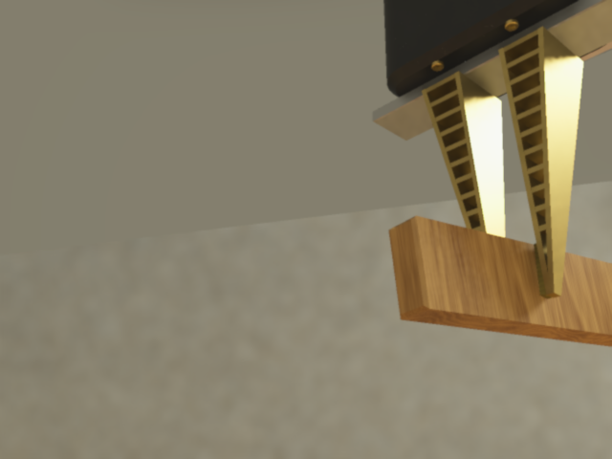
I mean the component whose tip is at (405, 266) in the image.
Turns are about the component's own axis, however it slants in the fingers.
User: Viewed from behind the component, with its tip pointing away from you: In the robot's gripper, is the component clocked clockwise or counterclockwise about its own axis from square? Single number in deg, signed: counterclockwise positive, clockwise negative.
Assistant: -2

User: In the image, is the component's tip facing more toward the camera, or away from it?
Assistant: Toward

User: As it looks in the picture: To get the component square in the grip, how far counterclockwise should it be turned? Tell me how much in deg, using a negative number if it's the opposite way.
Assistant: -2
